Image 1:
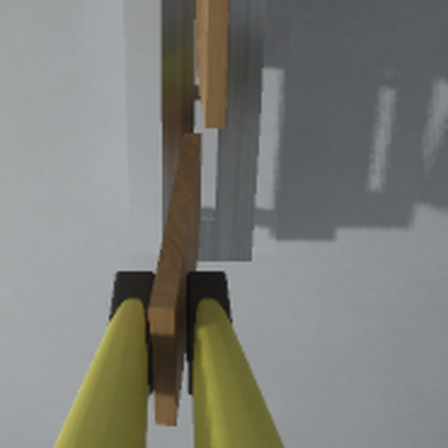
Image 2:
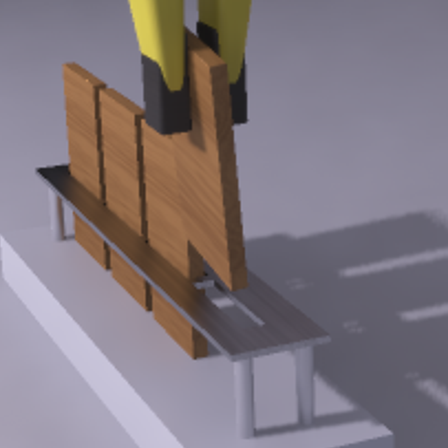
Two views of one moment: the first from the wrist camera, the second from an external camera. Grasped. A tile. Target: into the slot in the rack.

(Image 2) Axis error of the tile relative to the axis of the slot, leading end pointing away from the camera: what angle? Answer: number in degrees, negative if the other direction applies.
10

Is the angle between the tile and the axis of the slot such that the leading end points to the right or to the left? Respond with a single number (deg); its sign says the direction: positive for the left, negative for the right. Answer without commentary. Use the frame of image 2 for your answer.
-3

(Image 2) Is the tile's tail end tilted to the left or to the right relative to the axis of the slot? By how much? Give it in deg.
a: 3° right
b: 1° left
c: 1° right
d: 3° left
d

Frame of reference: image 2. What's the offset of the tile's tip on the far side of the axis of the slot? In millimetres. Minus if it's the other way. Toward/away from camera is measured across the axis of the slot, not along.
-3.6

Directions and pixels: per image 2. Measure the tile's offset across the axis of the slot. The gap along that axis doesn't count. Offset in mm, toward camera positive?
3.6 mm

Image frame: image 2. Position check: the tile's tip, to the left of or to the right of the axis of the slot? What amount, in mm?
left, 3.1 mm
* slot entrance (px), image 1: [205, 162]
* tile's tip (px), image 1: [192, 190]
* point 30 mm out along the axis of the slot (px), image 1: [210, 207]
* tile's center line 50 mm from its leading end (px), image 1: [172, 317]
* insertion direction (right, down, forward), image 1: [0.00, -0.55, 0.84]
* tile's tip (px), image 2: [214, 260]
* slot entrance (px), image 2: [227, 303]
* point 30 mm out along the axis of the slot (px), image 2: [223, 202]
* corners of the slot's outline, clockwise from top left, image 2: [192, 283], [214, 279], [265, 324], [242, 328]
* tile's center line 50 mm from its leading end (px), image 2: [197, 97]
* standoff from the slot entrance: 14.5 mm
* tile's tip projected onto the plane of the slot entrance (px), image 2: [217, 308]
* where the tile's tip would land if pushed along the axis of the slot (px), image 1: [191, 169]

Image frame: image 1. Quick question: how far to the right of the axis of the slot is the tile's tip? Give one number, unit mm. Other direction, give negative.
-4.4

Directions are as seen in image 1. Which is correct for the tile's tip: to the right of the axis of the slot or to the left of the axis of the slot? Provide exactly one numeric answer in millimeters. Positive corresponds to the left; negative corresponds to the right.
4.4
